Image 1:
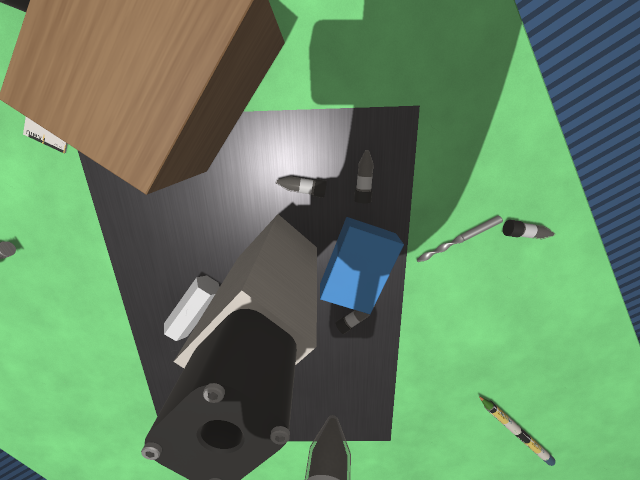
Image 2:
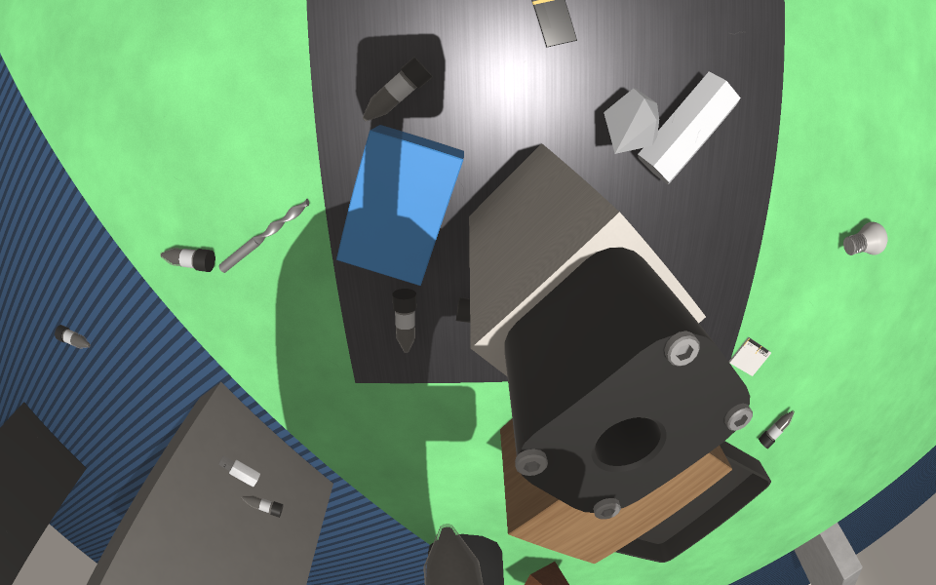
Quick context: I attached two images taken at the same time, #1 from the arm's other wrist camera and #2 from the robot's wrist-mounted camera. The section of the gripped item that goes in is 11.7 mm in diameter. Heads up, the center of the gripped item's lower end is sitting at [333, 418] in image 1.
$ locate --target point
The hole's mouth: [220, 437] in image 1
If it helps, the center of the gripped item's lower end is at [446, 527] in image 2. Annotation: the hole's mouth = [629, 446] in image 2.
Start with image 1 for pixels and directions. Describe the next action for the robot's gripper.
Swing the gripped item's tail end 8 degrees right, pivoting on its tip. Move the gripped item 0.0363 m left and 0.0244 m to the far side. Then push it straight in.
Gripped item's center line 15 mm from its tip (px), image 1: [328, 470]
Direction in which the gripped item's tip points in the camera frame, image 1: [0.15, -0.35, 0.93]
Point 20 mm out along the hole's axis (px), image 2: [655, 520]
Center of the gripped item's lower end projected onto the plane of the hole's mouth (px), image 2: [447, 503]
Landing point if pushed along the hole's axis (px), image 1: [332, 400]
